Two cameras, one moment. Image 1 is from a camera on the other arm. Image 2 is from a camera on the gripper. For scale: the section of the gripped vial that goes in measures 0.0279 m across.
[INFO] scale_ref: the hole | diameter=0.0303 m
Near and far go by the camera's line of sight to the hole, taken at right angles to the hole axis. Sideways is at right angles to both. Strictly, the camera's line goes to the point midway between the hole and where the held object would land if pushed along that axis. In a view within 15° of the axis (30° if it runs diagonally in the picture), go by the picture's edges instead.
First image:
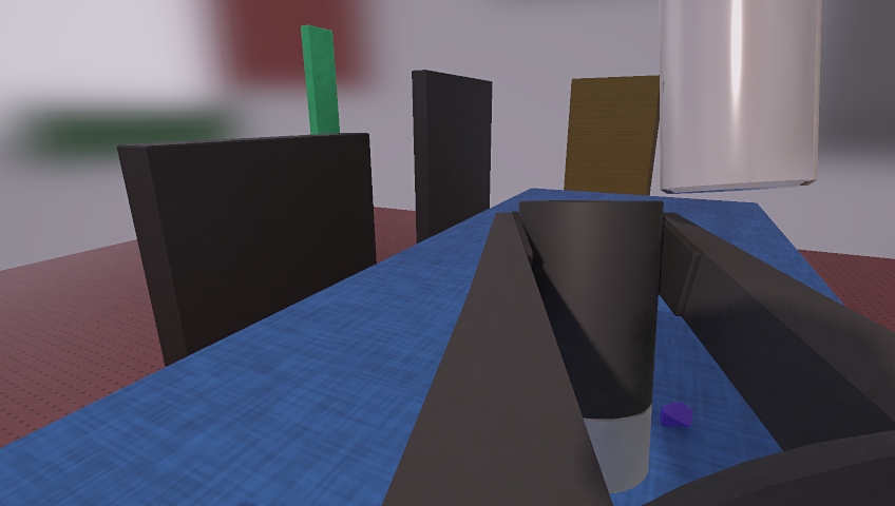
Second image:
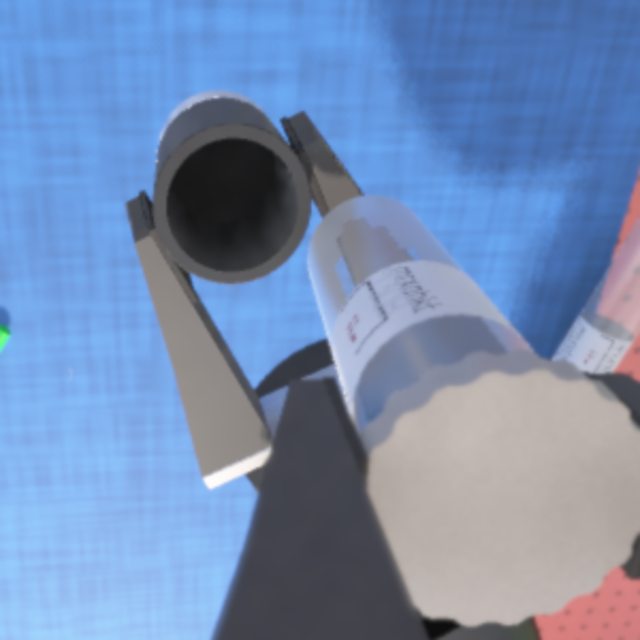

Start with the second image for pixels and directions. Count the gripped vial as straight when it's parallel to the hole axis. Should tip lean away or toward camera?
toward

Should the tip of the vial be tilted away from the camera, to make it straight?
No

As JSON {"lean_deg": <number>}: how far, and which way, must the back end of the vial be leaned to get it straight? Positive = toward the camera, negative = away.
{"lean_deg": -2}

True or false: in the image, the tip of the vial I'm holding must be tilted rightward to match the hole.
False

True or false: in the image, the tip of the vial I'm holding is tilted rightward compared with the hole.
True

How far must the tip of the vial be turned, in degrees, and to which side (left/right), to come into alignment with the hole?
3 degrees, left

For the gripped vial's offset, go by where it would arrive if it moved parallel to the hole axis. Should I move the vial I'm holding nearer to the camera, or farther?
I should move it nearer.

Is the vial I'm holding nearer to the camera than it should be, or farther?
It's farther than it should be.

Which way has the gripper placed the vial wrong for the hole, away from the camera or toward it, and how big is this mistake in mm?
Away from the camera, 25.1 mm.

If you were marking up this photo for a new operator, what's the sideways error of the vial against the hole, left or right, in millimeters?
Right, 21.7 mm

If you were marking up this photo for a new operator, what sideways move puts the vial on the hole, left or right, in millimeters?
Left, 21.7 mm

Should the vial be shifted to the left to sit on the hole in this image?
Yes
